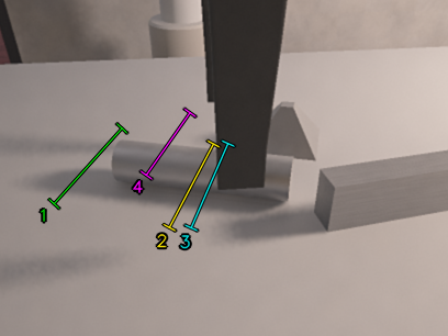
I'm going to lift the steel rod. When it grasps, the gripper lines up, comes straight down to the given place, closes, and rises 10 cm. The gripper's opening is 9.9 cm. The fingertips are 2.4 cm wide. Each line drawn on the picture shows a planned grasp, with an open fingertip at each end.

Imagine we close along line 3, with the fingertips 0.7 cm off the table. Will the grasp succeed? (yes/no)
yes
